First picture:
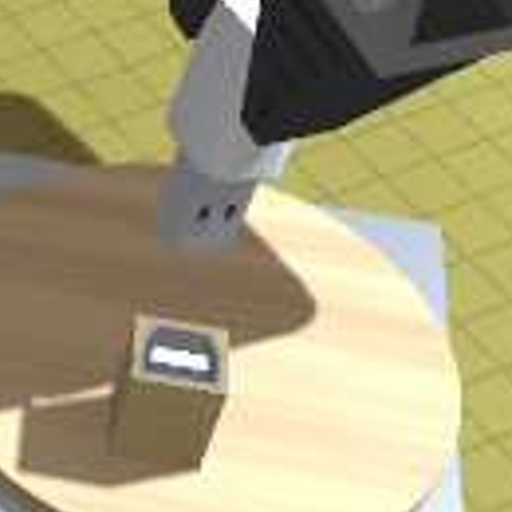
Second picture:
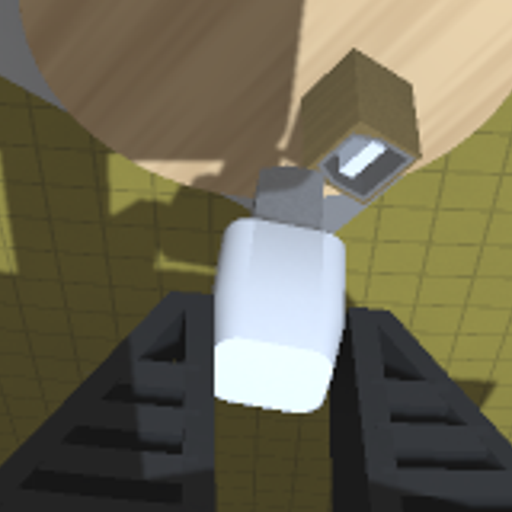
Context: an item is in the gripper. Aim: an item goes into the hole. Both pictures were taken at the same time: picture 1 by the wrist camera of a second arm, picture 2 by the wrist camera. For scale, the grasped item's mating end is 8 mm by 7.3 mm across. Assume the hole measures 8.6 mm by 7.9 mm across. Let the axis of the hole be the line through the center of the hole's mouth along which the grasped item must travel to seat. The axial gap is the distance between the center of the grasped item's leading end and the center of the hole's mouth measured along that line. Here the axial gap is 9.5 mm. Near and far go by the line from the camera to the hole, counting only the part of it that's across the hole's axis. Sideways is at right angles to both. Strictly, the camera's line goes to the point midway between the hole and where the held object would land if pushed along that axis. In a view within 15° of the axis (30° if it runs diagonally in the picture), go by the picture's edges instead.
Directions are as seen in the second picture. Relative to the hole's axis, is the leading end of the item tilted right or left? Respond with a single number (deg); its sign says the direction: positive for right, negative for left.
+3
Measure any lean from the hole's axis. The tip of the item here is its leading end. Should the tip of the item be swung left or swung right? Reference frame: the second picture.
It should be swung left.
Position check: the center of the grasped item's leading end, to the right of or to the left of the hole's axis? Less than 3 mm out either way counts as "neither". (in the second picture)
Left
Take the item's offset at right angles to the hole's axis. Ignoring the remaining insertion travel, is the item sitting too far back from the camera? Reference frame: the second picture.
No.
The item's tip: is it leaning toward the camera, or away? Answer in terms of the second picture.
away
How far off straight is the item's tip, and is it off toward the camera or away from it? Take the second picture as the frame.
9°, away from the camera
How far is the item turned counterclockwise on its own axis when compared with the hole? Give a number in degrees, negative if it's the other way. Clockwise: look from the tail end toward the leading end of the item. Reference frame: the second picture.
+27
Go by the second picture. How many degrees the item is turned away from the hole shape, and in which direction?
27° counterclockwise
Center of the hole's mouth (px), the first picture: [181, 353]
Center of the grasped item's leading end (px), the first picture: [186, 232]
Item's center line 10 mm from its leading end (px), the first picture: [214, 163]
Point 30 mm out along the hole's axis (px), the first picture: [247, 166]
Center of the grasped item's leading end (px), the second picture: [287, 192]
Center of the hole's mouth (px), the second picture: [362, 164]
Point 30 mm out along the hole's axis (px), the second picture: [376, 359]
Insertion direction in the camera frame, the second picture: [0.01, -0.62, 0.79]
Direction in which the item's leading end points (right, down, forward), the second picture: [0.08, -0.48, 0.87]
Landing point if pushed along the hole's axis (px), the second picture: [286, 136]
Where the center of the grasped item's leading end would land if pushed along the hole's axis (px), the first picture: [167, 288]
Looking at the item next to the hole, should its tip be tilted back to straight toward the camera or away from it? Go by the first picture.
Its tip should be tilted back away from the camera.
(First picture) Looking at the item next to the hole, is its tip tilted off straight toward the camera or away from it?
Its tip is tilted off toward the camera.
